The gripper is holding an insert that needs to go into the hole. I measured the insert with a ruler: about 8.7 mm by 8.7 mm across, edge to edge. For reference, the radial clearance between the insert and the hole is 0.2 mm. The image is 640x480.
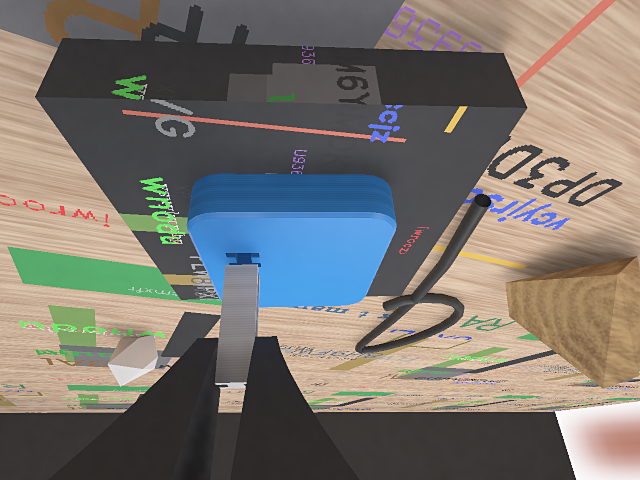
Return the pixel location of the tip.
(243, 271)
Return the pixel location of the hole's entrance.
(244, 260)
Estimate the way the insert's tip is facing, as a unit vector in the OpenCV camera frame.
[-0.04, -0.87, 0.49]
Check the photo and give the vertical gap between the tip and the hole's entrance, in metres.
0.0035 m
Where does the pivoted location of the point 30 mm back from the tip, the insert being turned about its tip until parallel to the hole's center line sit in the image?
(236, 384)
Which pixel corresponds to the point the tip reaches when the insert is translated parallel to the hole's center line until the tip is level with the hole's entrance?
(244, 260)
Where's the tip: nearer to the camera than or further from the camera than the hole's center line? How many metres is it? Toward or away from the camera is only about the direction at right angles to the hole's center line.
Nearer, 0.0001 m
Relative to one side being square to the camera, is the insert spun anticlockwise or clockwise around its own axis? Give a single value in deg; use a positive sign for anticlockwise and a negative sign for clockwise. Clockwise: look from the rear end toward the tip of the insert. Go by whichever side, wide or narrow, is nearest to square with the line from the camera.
7.8
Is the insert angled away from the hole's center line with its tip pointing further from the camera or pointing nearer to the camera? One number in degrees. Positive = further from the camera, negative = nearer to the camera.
0.0
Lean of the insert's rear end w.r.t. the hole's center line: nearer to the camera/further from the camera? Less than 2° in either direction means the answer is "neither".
neither
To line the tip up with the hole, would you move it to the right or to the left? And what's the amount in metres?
0.0000 m
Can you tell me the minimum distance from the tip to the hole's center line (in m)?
0.0001 m
